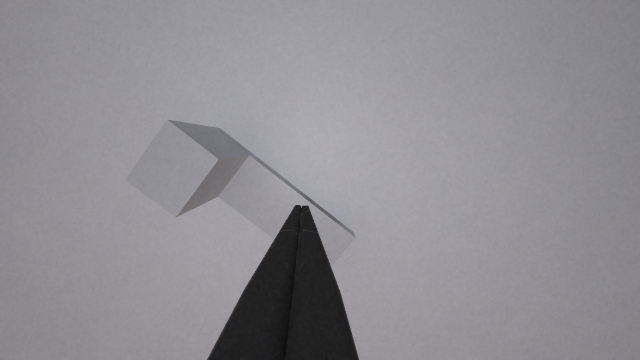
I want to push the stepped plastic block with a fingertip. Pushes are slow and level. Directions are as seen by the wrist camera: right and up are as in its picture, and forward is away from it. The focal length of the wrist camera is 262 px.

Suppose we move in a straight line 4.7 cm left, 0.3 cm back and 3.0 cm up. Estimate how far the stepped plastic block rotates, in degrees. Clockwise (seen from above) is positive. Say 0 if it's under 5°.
-12

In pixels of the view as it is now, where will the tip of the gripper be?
(208, 157)
